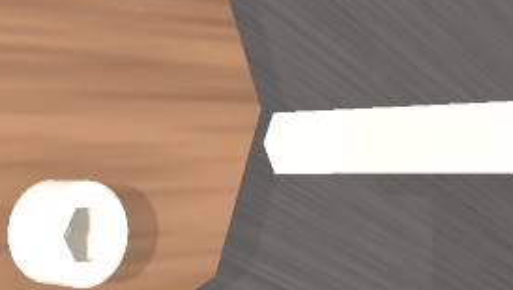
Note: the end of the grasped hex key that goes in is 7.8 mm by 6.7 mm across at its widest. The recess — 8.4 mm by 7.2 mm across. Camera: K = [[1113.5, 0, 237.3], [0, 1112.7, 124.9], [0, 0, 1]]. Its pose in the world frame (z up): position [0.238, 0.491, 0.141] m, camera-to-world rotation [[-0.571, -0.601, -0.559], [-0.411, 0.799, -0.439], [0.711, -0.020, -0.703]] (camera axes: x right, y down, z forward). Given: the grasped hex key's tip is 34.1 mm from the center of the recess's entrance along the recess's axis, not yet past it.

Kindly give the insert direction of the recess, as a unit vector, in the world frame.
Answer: [0.00, 0.00, -1.00]
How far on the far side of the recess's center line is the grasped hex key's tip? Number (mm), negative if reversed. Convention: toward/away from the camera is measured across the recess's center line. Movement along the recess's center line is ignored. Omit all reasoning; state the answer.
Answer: 0
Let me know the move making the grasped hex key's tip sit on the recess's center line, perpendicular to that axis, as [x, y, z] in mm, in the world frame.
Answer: [-6.3, 10.0, 0.0]
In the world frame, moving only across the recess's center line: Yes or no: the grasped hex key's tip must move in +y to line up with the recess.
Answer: yes
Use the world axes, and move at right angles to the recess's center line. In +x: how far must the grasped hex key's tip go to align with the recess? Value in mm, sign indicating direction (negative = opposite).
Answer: -6
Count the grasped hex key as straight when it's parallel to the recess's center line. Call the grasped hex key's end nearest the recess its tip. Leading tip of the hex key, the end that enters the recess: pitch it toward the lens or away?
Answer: Away
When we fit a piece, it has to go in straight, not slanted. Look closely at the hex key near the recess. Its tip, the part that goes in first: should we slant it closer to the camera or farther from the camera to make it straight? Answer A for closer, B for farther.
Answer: B
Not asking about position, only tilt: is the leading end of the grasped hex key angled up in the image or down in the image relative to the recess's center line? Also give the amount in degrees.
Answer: 1° down
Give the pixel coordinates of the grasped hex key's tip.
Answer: [281, 143]
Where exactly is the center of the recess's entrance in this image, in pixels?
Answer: [88, 234]
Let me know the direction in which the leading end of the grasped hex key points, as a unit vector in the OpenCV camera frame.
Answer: [-0.77, 0.03, 0.63]
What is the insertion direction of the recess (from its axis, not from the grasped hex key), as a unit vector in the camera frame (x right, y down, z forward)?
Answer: [-0.71, 0.02, 0.70]
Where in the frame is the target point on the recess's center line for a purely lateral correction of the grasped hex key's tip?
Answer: [277, 249]
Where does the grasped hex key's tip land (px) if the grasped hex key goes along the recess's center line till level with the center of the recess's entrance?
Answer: [93, 145]
